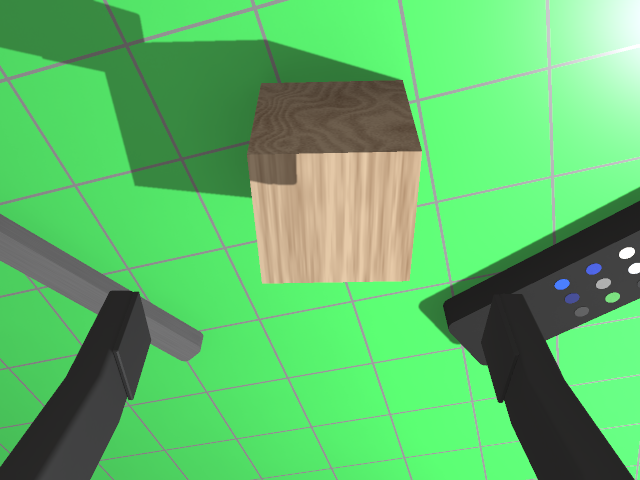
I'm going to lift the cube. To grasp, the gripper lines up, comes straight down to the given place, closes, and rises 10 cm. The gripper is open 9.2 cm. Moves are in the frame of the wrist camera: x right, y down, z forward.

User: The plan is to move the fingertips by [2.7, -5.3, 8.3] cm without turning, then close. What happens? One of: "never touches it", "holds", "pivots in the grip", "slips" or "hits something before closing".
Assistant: hits something before closing

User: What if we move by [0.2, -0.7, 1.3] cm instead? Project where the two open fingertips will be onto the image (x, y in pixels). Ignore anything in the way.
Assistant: [164, 287] and [479, 289]

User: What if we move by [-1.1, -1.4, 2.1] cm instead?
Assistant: [129, 259] and [429, 262]
